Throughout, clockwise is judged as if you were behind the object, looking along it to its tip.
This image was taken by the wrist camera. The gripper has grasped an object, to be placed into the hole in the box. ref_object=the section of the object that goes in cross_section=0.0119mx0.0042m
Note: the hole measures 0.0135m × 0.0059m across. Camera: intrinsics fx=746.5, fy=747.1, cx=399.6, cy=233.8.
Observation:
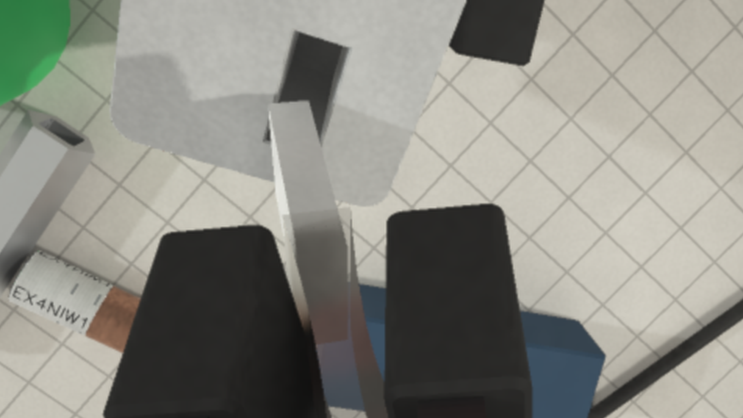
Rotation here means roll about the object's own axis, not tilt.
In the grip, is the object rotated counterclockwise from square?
no
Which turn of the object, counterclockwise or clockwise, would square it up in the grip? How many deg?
counterclockwise, 9.6°
